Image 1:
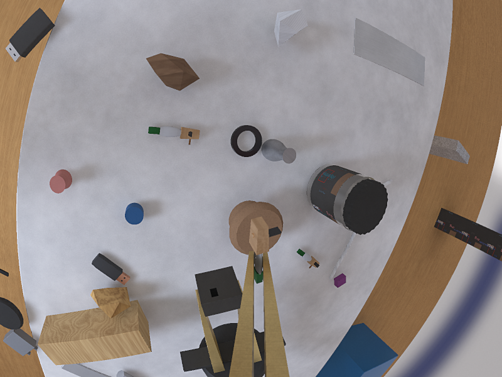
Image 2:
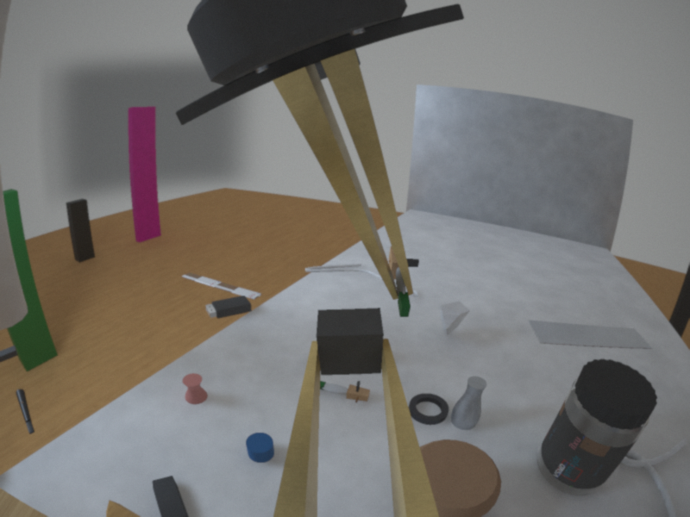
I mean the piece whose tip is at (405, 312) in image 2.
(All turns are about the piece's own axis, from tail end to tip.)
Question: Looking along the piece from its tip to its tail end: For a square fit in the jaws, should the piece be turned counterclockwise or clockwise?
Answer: counterclockwise

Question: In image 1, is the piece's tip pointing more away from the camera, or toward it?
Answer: away

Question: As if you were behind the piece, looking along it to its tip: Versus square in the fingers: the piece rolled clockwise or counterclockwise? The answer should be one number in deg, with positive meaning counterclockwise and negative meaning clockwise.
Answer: 23

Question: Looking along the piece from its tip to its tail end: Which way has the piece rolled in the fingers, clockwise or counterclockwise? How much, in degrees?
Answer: clockwise, 23 deg

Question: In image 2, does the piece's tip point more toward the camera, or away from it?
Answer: toward

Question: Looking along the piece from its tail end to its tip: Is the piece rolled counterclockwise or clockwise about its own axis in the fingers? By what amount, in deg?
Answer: counterclockwise, 23 deg
